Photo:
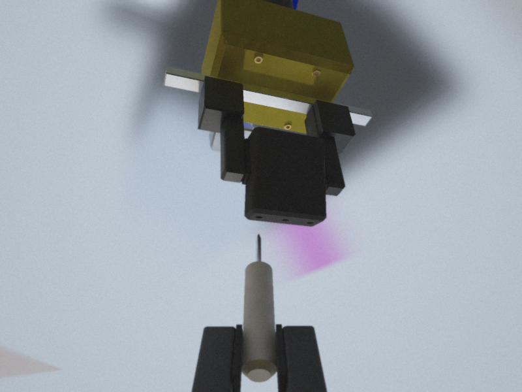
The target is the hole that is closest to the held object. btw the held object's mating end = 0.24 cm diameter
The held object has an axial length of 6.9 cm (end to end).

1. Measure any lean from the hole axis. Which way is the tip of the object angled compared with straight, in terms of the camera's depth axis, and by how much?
Away from the camera, 38.1°
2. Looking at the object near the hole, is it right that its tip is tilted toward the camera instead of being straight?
No
